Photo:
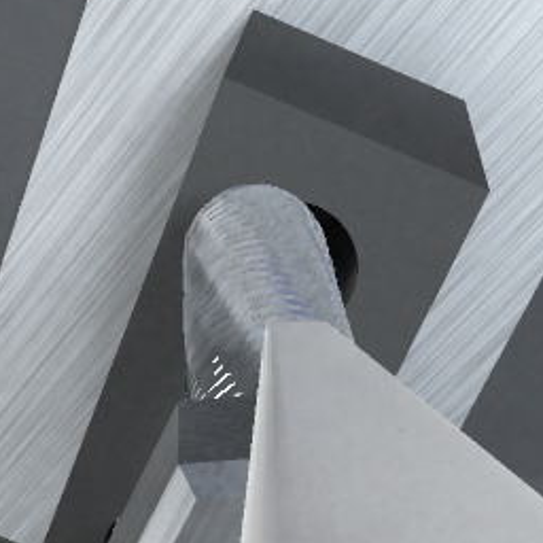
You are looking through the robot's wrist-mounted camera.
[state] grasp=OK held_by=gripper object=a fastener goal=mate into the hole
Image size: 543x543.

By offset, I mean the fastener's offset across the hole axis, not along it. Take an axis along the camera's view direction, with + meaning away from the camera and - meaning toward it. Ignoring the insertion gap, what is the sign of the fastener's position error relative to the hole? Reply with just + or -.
-

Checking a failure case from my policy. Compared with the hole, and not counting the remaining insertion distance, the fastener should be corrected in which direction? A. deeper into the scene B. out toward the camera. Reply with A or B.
A

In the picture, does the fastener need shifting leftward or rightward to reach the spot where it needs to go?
It needs shifting rightward.

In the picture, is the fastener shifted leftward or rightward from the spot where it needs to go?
It's shifted leftward.

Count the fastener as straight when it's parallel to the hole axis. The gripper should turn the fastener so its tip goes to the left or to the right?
So the tip goes to the right.

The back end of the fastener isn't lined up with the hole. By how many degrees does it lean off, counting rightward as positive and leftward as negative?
+6°
